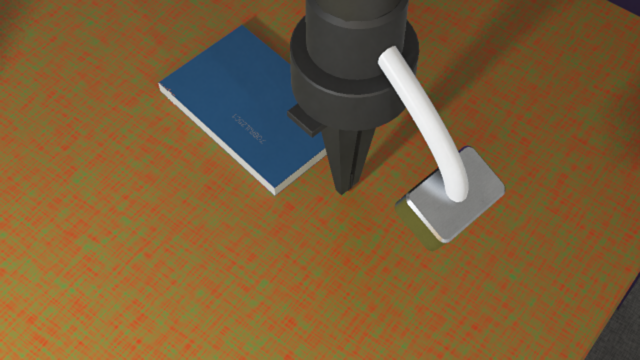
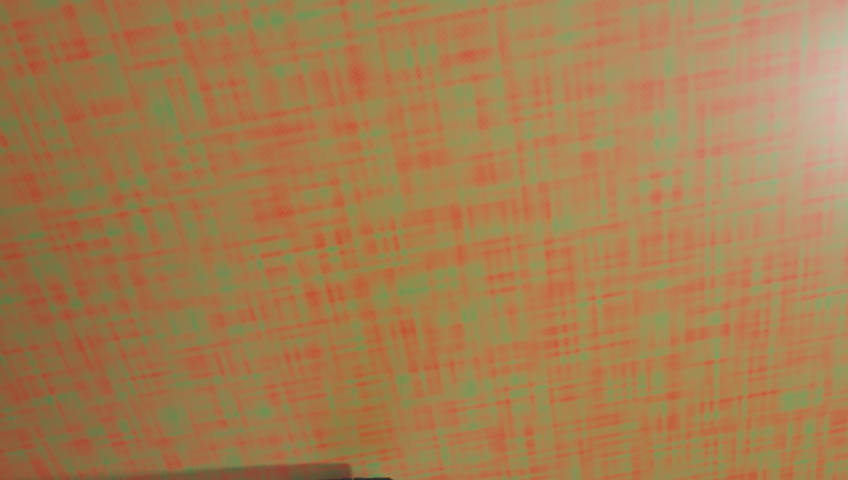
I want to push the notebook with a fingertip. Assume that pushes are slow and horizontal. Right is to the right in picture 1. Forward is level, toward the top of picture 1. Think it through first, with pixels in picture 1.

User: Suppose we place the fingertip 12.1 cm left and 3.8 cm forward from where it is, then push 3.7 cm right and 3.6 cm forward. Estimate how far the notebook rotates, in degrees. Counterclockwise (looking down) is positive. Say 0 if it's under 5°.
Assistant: Center of mass: (257, 105)
Path: (190, 145) to (240, 108)
Looking along the push, its line passes 0.8 cm left of the center of mass.
Pushing on the left turns it clockwise.
Answer: -6
